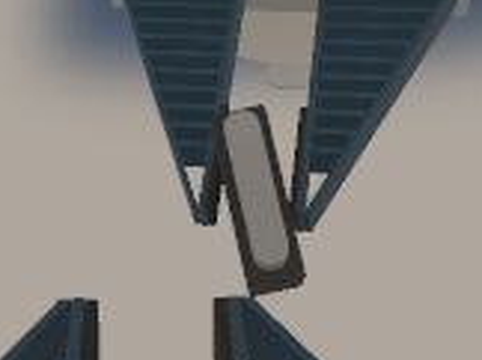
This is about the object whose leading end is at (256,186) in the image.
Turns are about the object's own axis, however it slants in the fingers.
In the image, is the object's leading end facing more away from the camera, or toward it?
toward
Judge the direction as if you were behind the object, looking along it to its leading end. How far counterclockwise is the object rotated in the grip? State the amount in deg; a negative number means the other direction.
-18
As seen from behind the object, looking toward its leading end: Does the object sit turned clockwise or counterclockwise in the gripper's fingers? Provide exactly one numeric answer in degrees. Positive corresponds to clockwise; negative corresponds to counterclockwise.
+18
